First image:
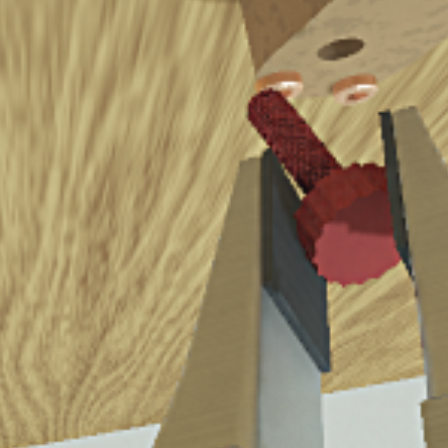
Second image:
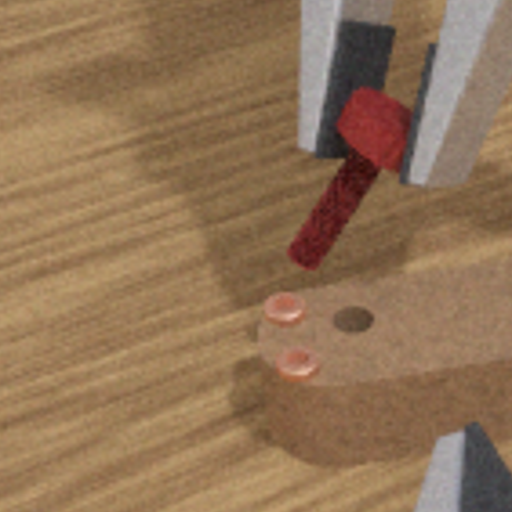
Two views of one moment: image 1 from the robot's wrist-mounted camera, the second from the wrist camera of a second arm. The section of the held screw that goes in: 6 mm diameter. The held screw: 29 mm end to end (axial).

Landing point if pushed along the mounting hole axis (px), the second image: (304, 287)
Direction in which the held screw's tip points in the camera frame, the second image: [-0.56, 0.69, 0.46]
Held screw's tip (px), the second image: (301, 259)
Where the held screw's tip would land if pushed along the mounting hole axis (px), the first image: (256, 67)
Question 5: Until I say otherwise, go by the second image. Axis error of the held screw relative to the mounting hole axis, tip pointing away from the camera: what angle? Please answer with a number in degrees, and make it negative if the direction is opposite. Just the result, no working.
-7
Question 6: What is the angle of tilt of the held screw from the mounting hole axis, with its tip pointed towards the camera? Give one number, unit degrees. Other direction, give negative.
7
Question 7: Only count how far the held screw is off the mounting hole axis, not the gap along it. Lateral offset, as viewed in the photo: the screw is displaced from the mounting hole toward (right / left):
Left
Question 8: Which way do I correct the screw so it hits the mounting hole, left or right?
right
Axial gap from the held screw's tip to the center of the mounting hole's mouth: 5.9 mm
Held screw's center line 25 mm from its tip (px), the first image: (351, 216)
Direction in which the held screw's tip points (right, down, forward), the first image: [-0.39, -0.58, 0.72]
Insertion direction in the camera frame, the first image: [-0.19, -0.94, 0.29]
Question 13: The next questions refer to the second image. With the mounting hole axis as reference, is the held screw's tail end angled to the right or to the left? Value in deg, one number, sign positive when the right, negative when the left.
34
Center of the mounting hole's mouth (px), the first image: (340, 49)
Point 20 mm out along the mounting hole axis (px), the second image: (345, 221)
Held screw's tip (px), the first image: (265, 106)
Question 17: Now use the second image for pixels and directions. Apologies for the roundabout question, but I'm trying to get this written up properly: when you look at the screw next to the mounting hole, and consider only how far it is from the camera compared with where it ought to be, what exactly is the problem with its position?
It's too far from the camera
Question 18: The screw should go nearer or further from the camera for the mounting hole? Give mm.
Nearer, 9.1 mm.
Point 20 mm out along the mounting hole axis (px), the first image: (373, 186)
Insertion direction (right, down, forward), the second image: [-0.03, 0.69, 0.72]
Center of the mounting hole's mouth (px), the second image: (352, 319)
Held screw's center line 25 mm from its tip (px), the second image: (380, 139)
